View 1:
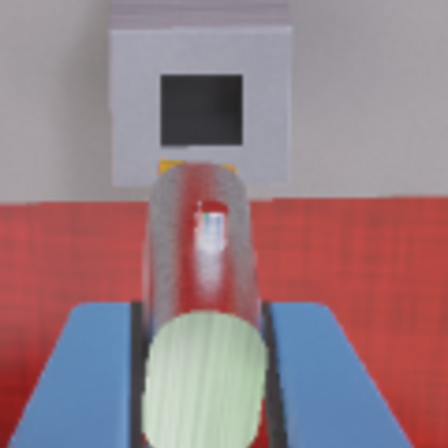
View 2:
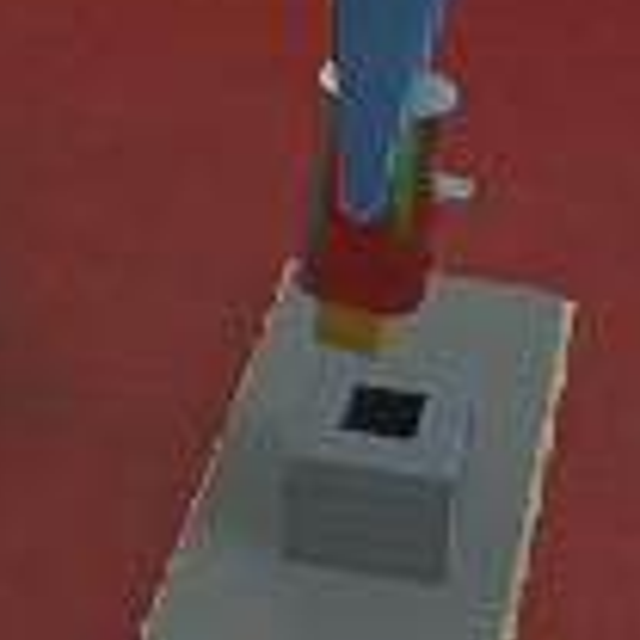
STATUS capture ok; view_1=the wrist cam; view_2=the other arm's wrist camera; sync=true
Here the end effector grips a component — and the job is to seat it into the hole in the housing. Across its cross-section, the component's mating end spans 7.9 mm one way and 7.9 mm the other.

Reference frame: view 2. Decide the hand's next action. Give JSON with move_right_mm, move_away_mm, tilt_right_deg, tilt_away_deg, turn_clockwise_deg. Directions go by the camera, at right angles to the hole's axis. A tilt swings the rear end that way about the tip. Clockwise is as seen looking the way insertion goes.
{"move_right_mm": 3.9, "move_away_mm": -1.8, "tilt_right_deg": -4, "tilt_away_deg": 0, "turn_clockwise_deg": -6}
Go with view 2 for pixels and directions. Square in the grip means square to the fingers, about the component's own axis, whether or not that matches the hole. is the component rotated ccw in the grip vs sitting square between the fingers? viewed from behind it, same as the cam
no
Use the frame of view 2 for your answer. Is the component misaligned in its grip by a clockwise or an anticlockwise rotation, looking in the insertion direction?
Clockwise
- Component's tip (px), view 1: (193, 194)
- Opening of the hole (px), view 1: (201, 110)
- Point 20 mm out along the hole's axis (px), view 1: (209, 213)
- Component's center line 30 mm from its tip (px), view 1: (202, 361)
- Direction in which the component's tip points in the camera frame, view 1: [0.00, -0.31, 0.95]
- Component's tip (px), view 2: (354, 333)
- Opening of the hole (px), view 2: (383, 412)
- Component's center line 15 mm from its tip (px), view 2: (368, 228)
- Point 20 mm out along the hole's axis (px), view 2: (391, 275)
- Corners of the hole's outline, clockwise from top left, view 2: (354, 384), (427, 394), (414, 441), (339, 429)
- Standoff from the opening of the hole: 10.1 mm
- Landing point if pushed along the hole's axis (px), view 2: (351, 401)
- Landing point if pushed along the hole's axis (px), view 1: (190, 143)
